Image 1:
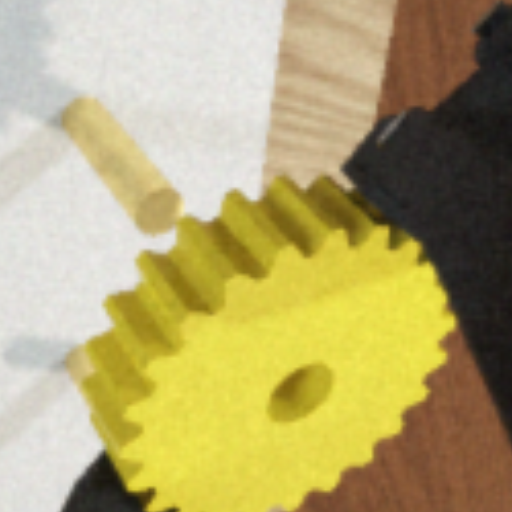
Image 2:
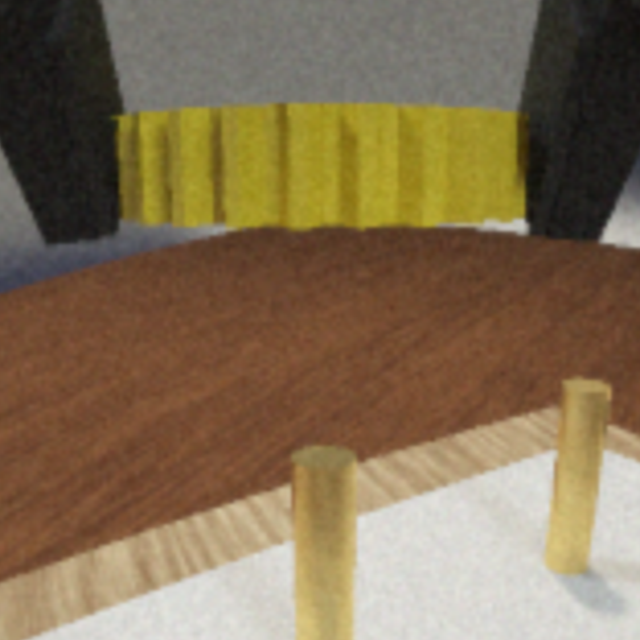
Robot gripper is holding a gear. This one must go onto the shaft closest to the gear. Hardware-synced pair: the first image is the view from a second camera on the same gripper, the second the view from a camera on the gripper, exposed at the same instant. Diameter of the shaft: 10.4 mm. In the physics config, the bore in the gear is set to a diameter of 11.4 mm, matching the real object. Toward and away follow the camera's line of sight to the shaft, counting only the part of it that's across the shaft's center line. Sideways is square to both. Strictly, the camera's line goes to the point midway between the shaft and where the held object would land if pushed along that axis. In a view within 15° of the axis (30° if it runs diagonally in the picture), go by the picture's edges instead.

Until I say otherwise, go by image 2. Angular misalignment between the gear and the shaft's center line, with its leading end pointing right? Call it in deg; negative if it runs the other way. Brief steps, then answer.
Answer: Leading end at [322, 206]
10 mm back along its center line: [321, 136]
If it were straight, that would be at [321, 136]
The difference has a component of 0.0 px left
At about 7.31 px/mm, that's 0.0 / 7.31 = 0.0 mm
Its back end leans asin(0.0 / 10) = 0° that way
So: 0

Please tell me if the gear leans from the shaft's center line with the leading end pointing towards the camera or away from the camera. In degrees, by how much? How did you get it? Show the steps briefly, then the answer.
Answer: If it were straight, the gear would be seen about 85° from end-on
It's seen about 85° from end-on
Its back end leans 85 - 85 = 0°
So: 0°

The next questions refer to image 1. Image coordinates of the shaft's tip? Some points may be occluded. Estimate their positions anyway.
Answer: [160, 212]

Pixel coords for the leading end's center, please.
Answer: [252, 334]

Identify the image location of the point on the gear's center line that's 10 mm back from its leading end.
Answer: [285, 375]

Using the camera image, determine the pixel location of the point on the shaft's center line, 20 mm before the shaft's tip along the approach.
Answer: [208, 272]

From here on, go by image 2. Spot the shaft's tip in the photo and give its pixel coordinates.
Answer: [324, 457]

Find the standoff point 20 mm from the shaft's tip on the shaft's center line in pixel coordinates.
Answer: [323, 332]

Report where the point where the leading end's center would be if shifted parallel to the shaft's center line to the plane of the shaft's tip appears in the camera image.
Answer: [323, 464]

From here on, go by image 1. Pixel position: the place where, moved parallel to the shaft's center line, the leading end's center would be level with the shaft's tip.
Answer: [149, 205]
